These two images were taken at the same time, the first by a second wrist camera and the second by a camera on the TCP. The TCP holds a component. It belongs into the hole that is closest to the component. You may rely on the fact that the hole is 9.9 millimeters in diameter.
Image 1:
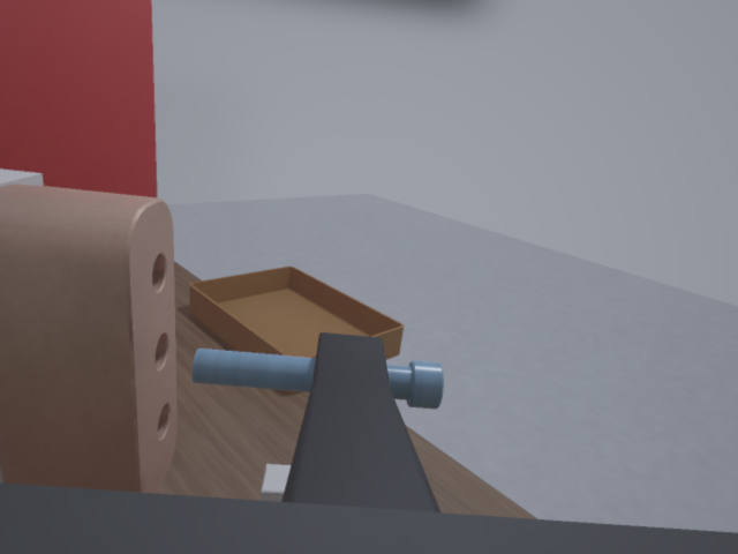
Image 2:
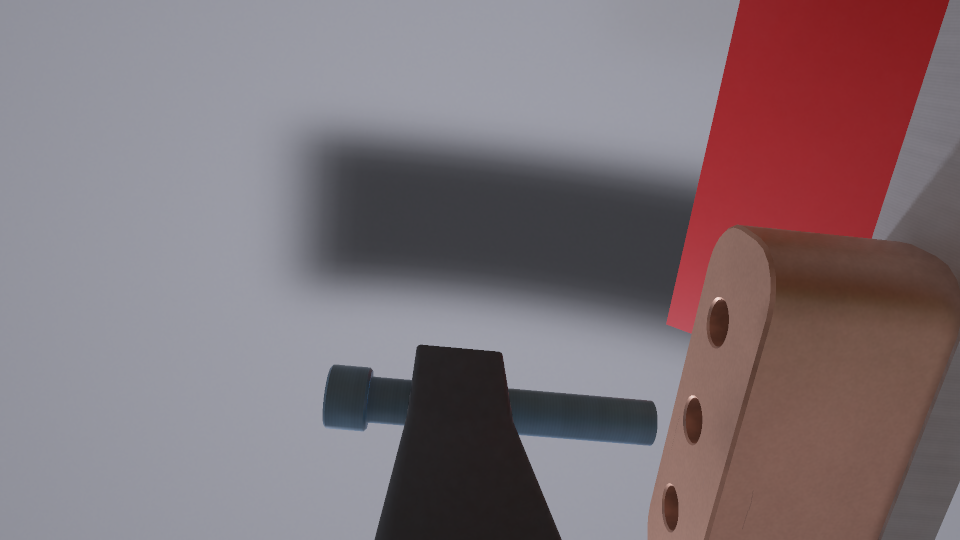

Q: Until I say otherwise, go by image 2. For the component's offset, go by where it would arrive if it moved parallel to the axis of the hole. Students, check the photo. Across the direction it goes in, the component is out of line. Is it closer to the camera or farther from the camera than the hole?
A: Closer
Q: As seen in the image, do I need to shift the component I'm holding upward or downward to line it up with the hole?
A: upward
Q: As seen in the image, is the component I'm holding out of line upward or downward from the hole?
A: downward
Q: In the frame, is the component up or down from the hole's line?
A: It's down from the line in the frame.
